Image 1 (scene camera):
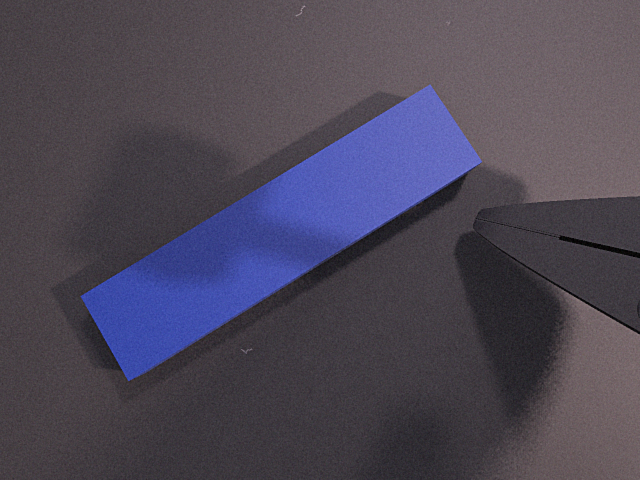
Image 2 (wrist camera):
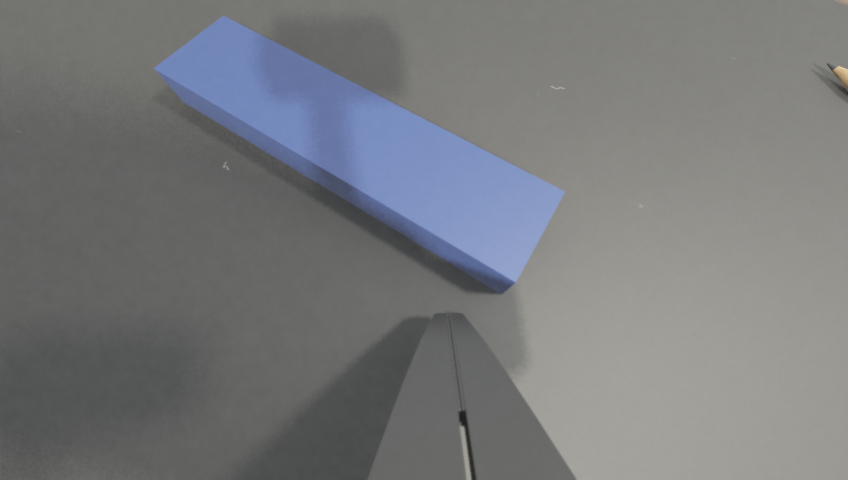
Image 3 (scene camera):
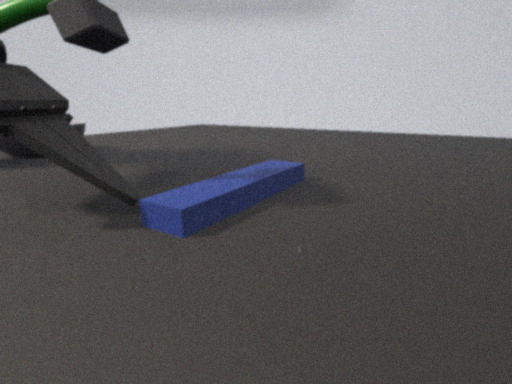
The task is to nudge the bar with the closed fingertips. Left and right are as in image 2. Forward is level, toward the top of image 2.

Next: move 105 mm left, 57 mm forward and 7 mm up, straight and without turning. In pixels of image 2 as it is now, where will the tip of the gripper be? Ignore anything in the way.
[174, 163]

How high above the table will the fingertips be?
18 mm

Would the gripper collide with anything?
No.

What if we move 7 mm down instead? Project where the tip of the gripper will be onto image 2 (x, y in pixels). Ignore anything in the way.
[446, 321]

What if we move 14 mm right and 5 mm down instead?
[485, 320]

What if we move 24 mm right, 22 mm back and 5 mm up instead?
[528, 389]

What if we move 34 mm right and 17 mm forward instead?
[539, 270]
